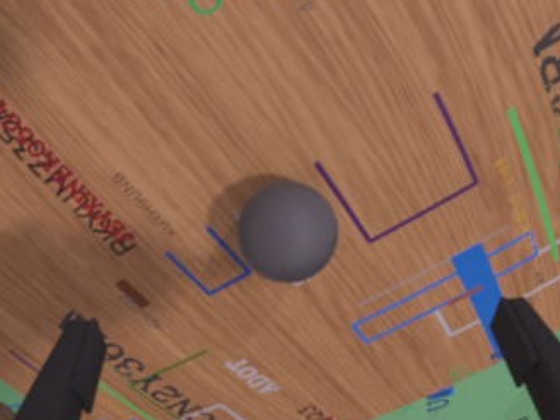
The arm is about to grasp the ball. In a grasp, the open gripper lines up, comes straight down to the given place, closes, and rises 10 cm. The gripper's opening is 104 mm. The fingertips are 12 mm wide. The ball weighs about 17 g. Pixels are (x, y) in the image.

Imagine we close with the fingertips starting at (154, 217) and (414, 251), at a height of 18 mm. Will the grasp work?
Yes
